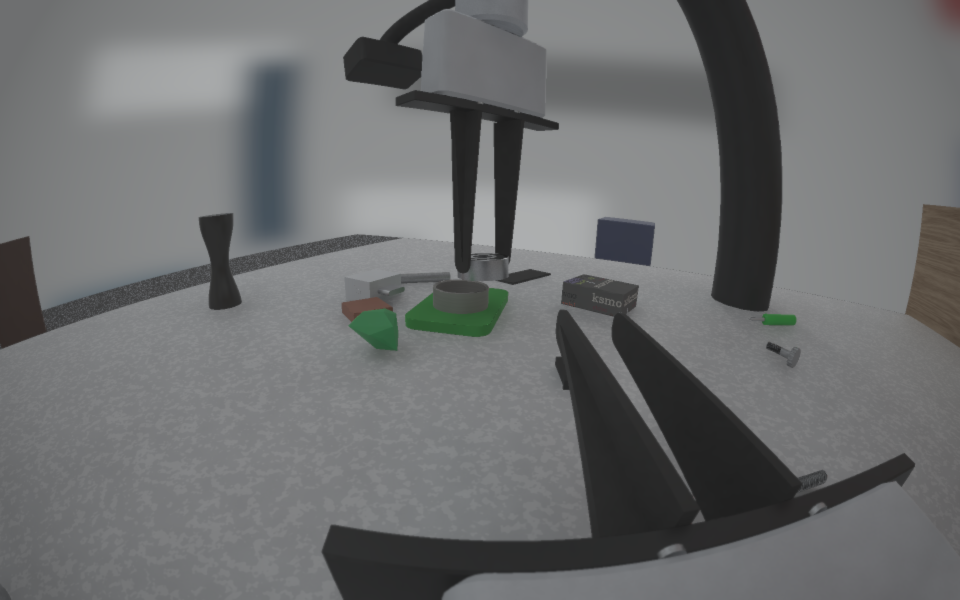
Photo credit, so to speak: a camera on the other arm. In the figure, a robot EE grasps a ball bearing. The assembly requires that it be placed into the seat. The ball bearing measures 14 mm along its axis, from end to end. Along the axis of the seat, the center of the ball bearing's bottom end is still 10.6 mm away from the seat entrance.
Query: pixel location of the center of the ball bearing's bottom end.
(482, 275)

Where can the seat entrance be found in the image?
(460, 285)

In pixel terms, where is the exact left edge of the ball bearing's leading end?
(457, 276)

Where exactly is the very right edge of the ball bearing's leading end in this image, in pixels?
(508, 275)

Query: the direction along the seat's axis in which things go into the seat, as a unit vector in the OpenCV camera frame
[-0.03, 0.96, 0.29]

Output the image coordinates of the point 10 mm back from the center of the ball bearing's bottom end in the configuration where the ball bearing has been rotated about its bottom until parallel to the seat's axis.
(483, 262)

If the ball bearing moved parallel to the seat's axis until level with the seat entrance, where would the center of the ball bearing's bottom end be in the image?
(482, 290)

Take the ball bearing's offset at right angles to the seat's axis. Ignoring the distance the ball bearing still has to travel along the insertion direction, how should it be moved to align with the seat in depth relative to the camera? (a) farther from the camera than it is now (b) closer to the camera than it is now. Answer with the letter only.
a

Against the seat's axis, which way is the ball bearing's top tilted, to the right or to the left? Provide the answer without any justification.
left

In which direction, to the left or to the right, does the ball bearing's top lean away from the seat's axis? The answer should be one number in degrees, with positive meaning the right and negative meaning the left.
-2

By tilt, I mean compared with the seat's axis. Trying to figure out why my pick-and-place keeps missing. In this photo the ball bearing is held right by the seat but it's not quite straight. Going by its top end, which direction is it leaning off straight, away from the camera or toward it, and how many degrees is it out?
Away from the camera, 2°

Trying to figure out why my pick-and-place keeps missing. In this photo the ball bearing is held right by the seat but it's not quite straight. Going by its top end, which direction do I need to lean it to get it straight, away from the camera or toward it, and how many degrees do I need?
Toward the camera, 2°
